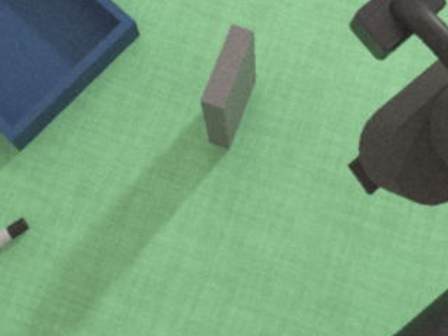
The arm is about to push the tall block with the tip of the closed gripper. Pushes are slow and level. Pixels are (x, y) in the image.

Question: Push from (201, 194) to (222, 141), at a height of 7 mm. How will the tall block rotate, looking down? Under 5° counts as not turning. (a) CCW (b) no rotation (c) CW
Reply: b
